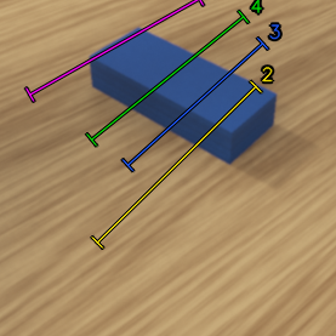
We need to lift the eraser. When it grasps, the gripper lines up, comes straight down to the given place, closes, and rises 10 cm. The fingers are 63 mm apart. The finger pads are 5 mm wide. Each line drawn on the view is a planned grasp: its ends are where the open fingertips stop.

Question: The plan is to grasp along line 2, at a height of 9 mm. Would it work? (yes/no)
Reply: no
